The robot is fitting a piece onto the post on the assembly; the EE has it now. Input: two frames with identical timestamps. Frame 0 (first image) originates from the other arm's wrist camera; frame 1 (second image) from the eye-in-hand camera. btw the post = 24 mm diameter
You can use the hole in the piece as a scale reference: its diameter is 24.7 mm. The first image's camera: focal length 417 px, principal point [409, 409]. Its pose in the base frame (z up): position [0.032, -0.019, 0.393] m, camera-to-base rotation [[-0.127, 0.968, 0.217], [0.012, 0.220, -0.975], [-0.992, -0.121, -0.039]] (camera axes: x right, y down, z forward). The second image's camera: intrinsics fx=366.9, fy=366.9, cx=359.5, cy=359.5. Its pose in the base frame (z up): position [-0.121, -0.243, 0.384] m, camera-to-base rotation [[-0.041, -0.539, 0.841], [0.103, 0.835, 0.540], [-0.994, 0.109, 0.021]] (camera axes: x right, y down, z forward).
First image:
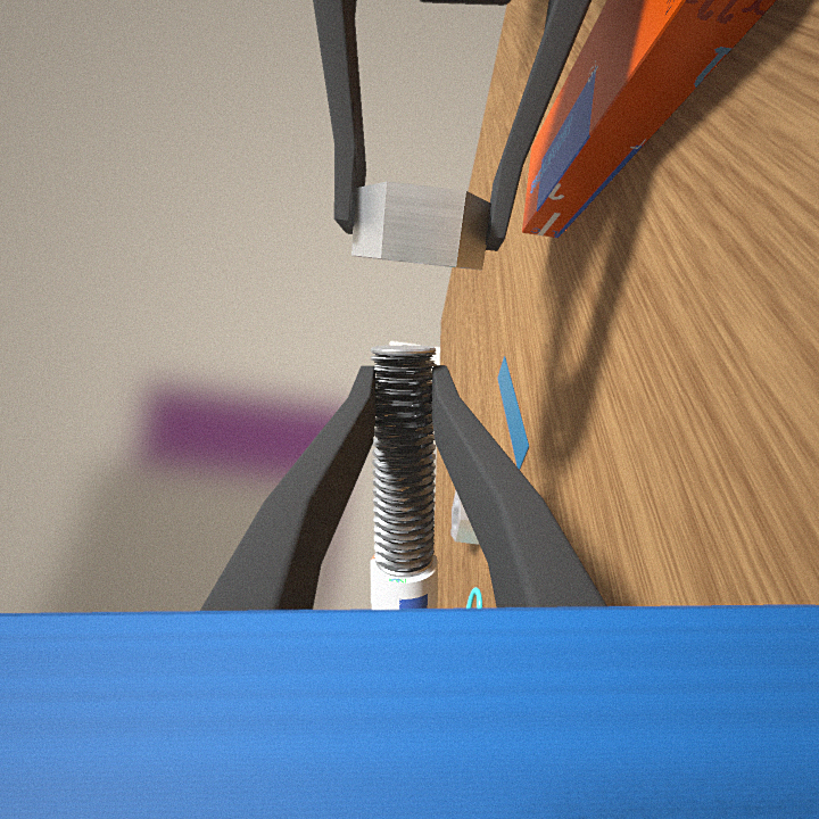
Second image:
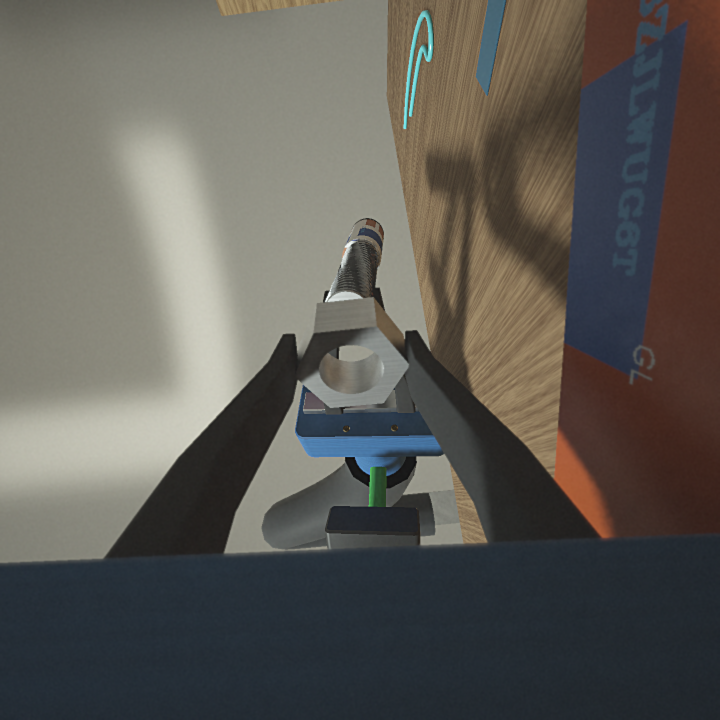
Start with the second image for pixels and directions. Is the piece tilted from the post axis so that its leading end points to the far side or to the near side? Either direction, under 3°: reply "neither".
near side
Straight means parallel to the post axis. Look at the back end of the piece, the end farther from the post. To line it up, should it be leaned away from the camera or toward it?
Toward it
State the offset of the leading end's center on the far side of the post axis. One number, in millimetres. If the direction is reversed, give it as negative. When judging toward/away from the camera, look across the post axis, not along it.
-2
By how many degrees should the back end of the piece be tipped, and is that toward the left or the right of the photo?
8°, toward the left.
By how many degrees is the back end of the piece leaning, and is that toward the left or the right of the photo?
8°, toward the right.
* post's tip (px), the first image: [403, 347]
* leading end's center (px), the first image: [417, 263]
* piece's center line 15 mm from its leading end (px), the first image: [422, 214]
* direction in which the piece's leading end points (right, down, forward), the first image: [-0.10, 0.94, 0.33]
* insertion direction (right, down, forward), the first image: [0.00, 0.98, 0.22]
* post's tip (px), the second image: [347, 312]
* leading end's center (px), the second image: [350, 339]
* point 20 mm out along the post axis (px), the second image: [342, 332]
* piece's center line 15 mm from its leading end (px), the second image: [351, 361]
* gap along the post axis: 28 mm
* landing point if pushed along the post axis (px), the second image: [357, 310]
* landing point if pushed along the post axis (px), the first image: [417, 346]
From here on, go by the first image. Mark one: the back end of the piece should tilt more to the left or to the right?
left
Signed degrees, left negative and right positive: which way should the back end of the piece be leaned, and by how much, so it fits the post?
-6°
